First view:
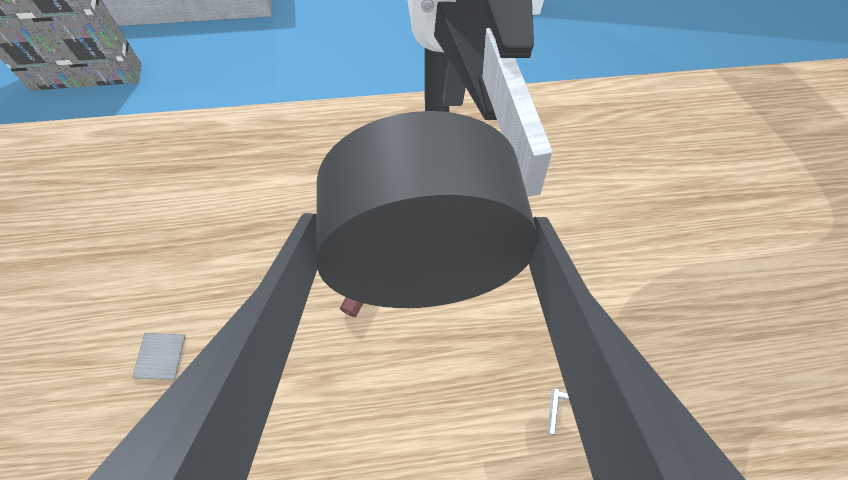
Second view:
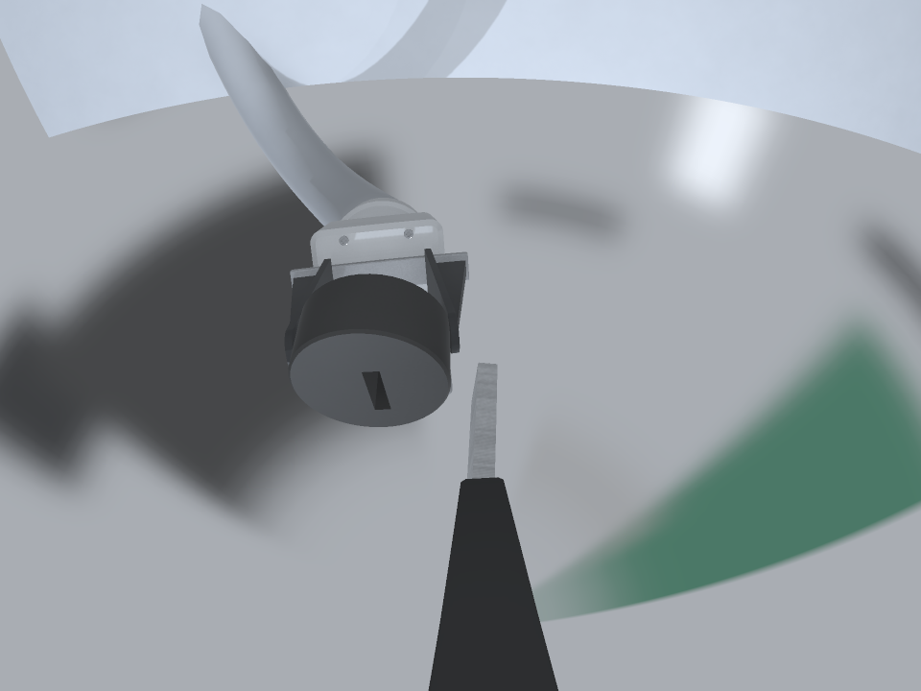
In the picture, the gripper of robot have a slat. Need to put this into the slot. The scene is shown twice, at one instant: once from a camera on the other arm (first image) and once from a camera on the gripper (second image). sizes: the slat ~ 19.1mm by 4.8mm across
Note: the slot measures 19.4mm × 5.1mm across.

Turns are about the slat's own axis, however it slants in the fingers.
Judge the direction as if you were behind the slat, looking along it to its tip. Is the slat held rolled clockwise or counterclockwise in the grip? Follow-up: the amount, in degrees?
clockwise, 7°
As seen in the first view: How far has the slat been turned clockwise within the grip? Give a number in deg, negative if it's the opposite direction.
-7
